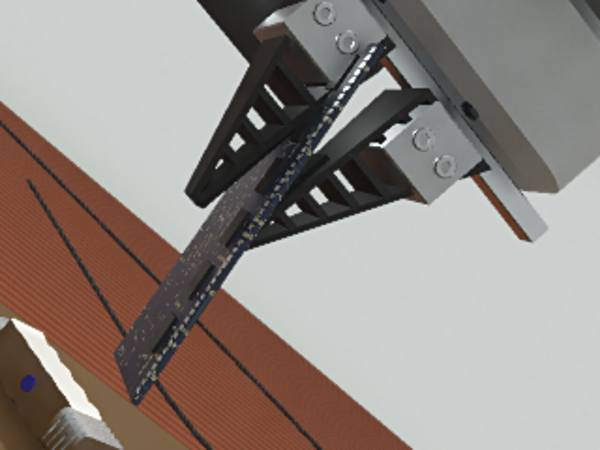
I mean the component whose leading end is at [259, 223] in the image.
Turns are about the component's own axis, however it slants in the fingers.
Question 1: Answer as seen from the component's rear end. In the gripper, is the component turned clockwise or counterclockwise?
Clockwise

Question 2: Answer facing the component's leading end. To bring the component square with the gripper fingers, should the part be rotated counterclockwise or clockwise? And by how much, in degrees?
15° clockwise

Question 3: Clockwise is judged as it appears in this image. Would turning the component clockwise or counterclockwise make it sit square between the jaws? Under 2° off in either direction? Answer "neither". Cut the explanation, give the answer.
Clockwise
